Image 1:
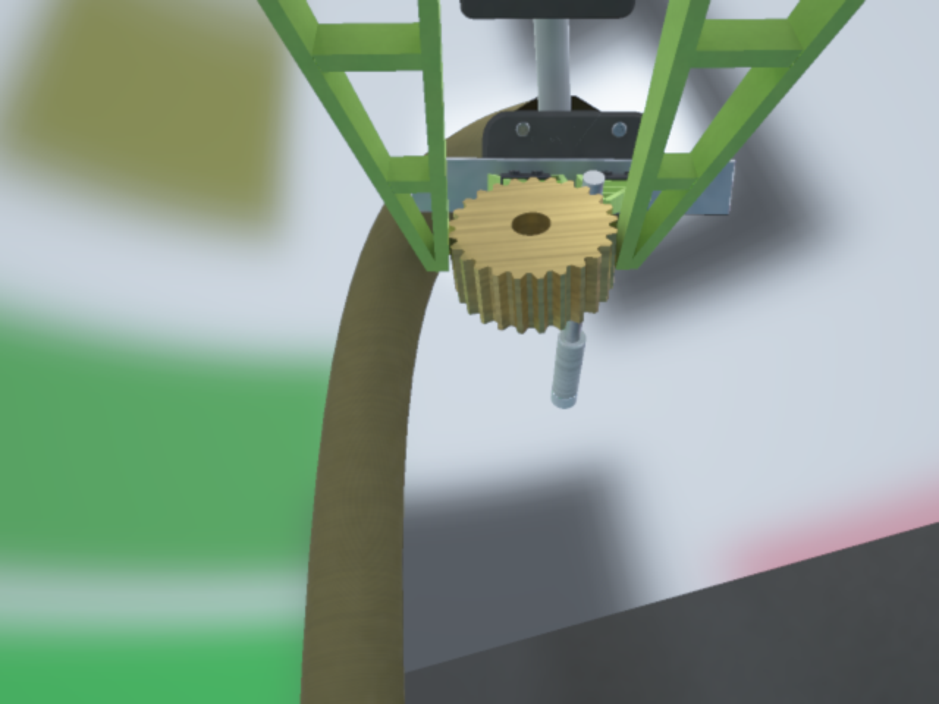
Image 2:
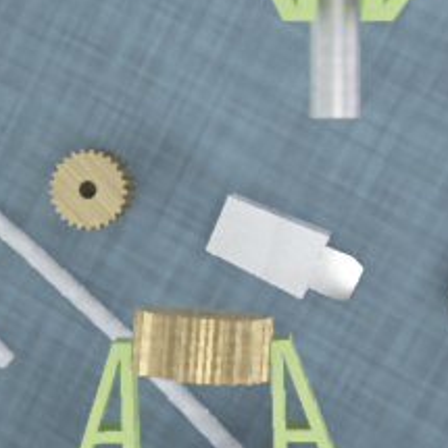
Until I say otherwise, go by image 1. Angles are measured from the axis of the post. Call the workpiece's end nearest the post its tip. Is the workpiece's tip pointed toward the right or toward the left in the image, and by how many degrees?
Toward the right, 5°
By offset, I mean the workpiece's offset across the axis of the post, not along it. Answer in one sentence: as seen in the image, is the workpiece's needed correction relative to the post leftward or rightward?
Its needed correction is rightward.
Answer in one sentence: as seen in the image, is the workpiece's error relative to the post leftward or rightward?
Its error is leftward.
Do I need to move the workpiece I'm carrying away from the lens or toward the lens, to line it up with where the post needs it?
I need to move it away from the lens.
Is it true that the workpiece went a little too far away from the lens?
No
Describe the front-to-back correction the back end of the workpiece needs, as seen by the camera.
Leaning toward the camera
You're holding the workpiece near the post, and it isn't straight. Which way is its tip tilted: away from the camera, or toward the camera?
toward
